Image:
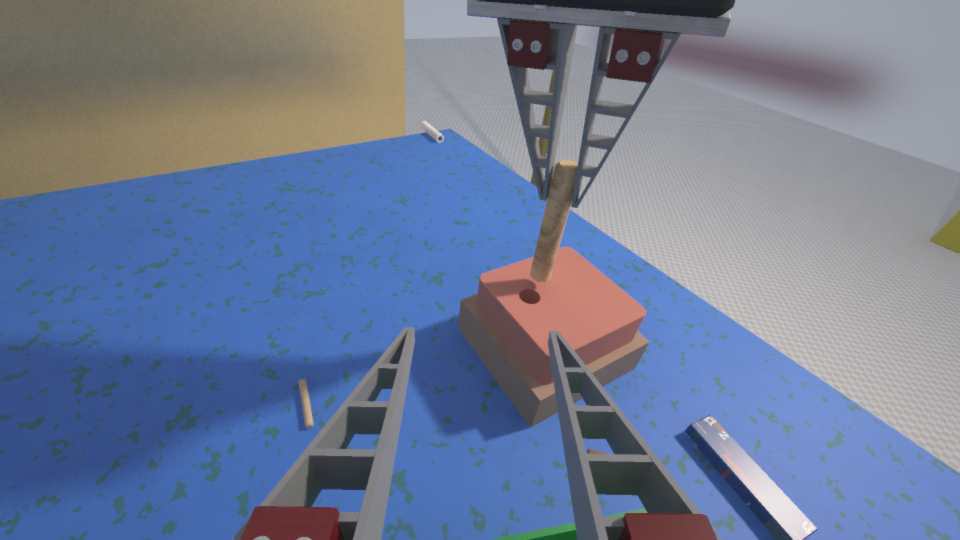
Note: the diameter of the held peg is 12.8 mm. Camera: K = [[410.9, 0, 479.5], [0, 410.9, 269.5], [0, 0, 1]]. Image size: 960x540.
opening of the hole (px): [529, 296]
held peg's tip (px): [539, 277]
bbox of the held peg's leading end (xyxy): [532, 272, 546, 282]
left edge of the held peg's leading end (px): [532, 275]
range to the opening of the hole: 24.8 cm
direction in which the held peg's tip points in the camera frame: [-0.10, 0.77, 0.63]
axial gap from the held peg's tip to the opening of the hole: 6 mm
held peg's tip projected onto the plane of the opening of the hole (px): [537, 284]

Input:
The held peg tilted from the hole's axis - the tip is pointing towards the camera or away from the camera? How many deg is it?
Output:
0°

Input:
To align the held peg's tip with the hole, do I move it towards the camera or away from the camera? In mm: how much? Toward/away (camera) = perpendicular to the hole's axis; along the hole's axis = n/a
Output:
13 mm towards

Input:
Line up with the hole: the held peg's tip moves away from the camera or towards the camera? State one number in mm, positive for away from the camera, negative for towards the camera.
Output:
-13
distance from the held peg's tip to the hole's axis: 13 mm
